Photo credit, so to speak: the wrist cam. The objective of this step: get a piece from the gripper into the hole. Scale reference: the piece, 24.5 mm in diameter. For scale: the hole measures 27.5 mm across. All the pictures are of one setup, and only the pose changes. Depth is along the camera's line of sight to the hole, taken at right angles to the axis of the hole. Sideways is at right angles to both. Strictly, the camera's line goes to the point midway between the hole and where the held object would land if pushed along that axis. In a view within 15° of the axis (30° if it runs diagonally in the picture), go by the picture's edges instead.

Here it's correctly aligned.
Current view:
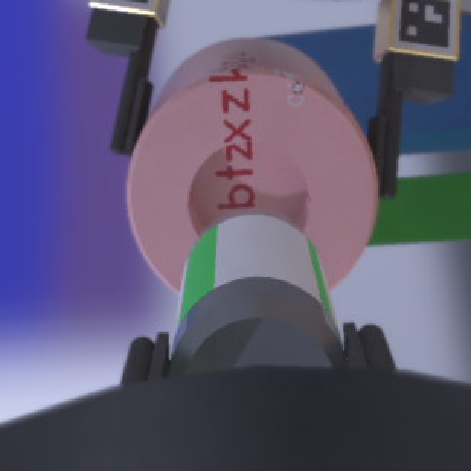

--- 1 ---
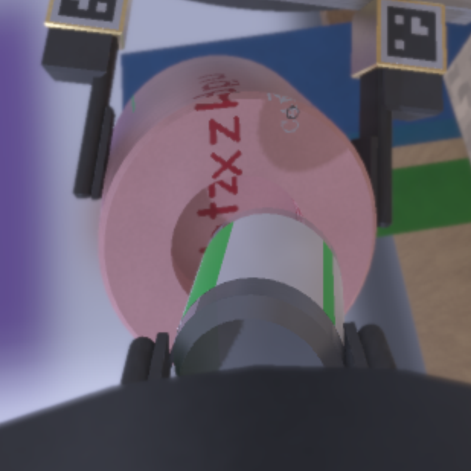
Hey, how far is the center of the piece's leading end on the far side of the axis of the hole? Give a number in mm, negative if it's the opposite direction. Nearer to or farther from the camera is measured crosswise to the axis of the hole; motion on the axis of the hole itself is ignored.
-0.6
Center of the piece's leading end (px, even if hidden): (271,270)

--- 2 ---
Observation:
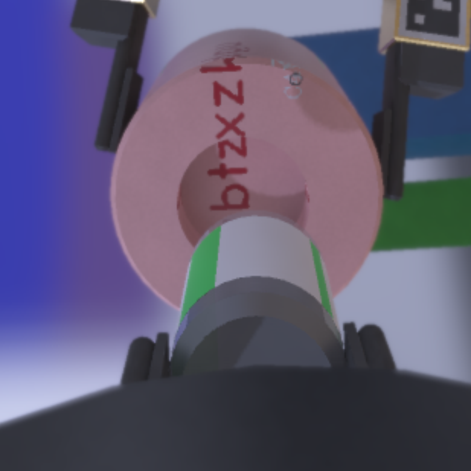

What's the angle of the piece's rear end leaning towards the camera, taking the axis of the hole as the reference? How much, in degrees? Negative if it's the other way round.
1

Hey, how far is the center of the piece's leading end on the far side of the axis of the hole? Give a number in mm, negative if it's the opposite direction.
5.0
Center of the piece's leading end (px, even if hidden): (256,274)

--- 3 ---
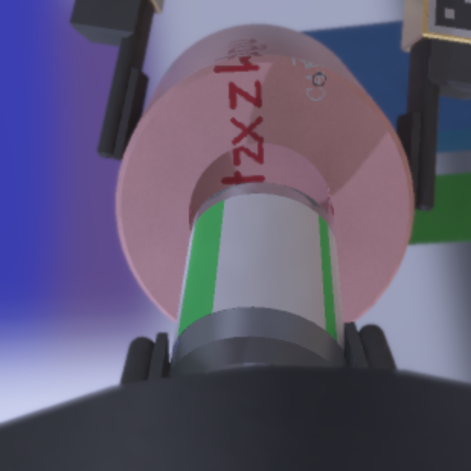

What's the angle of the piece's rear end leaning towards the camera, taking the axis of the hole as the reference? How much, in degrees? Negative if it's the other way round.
-23

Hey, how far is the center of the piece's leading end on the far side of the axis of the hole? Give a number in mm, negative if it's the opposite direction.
-2.2
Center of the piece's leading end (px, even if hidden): (263,227)
